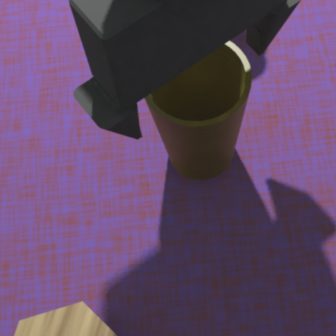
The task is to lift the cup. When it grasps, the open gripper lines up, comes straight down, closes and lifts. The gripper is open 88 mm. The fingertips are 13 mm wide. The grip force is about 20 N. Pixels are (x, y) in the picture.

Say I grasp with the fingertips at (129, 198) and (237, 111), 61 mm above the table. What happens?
A finger hits the cup on the way in.
